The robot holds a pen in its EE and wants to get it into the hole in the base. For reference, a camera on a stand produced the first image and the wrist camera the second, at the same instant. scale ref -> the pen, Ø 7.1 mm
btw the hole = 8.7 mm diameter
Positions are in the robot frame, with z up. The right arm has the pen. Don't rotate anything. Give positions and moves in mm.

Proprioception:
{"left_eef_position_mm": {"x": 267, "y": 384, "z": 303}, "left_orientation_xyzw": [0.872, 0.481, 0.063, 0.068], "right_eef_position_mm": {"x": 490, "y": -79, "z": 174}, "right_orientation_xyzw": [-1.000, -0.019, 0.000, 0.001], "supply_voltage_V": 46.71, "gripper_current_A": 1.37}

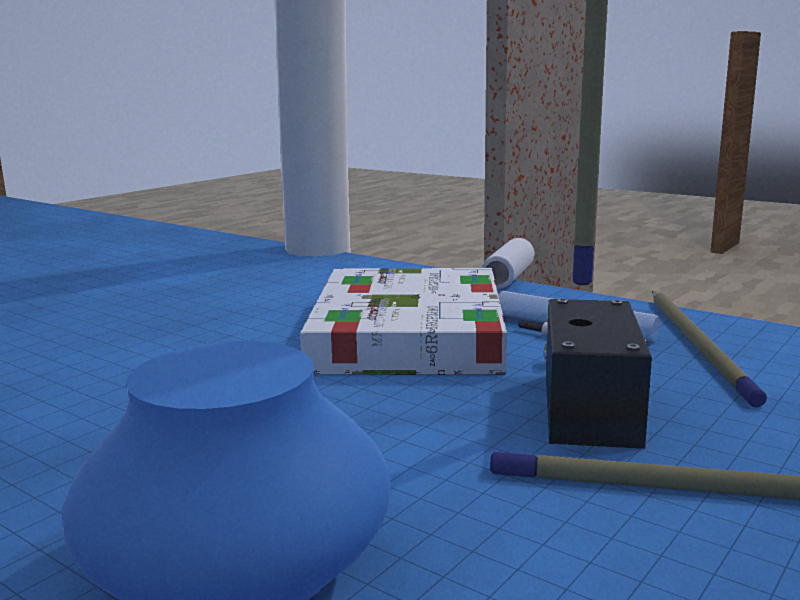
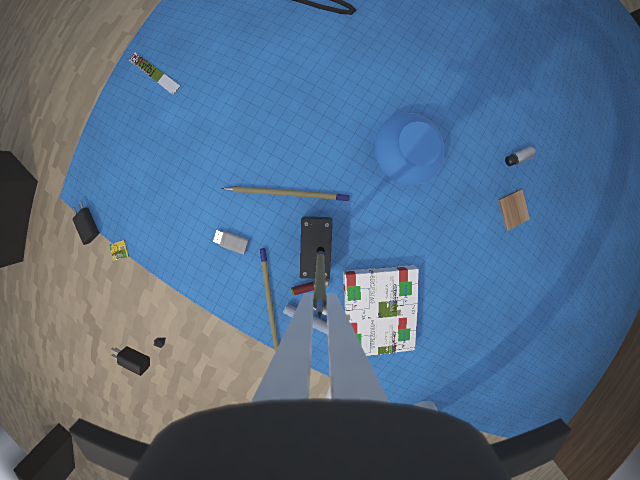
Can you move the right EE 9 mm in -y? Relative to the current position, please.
{"x": 0, "y": -9, "z": 0}
